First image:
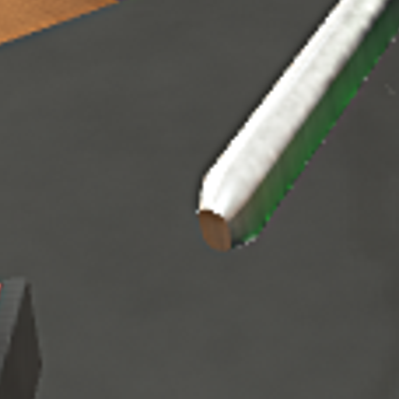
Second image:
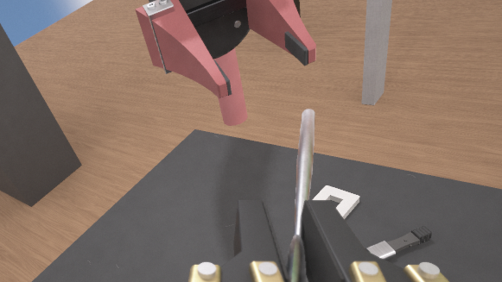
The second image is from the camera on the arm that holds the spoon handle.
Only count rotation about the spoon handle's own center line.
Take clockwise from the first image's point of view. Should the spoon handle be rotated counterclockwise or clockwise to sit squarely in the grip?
Counterclockwise
